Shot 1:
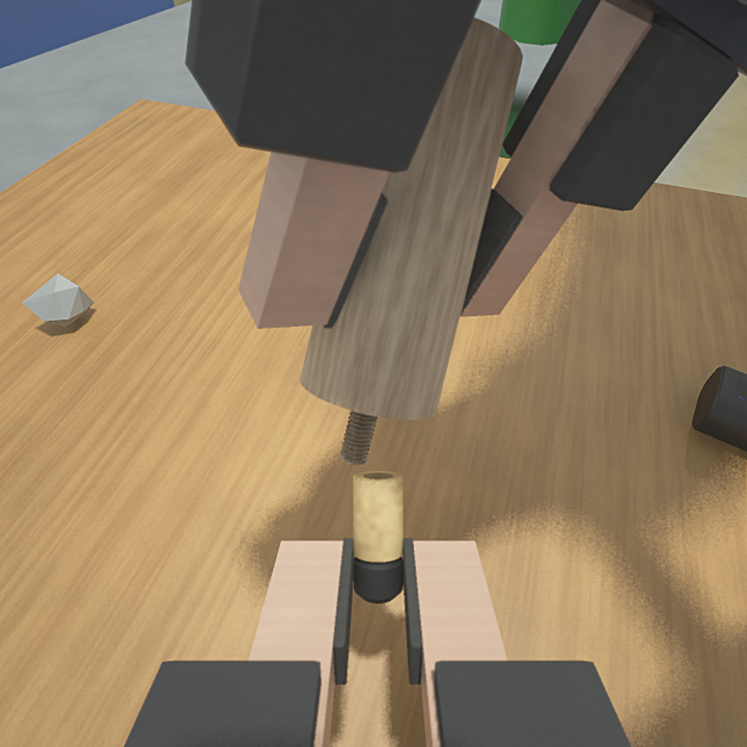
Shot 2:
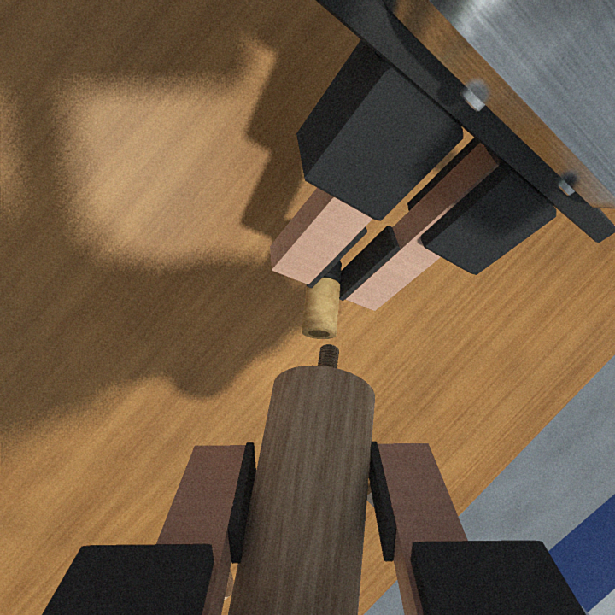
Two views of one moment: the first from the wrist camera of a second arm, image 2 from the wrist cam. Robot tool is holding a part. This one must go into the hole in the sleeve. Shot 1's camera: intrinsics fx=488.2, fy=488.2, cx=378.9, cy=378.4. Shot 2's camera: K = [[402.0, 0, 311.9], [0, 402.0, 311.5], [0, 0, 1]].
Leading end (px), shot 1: (353, 459)
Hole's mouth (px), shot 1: (378, 476)
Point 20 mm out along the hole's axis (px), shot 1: (378, 380)
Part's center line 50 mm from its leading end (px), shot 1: (410, 218)
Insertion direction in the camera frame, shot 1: [0.00, 1.00, 0.03]
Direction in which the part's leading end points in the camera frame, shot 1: [-0.23, 0.94, 0.24]
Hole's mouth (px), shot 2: (319, 333)
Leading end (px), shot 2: (329, 349)
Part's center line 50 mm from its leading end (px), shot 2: (304, 531)
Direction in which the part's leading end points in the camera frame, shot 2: [0.14, -0.76, 0.64]
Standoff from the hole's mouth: 3.3 mm
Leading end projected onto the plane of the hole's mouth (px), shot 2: (330, 339)
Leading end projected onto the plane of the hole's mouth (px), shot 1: (353, 474)
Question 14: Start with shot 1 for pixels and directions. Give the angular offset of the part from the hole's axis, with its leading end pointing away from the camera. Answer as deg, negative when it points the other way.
13
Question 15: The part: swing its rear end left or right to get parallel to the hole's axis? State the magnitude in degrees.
Left, 13°
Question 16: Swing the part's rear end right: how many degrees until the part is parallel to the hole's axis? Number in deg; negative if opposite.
-13
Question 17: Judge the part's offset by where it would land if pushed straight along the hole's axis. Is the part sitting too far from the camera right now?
Yes
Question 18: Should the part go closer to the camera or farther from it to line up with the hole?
Closer
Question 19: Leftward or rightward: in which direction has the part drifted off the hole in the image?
Leftward
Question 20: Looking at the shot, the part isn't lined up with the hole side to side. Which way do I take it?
Right
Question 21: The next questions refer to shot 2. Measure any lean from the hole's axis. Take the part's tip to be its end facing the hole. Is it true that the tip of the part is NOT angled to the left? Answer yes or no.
yes
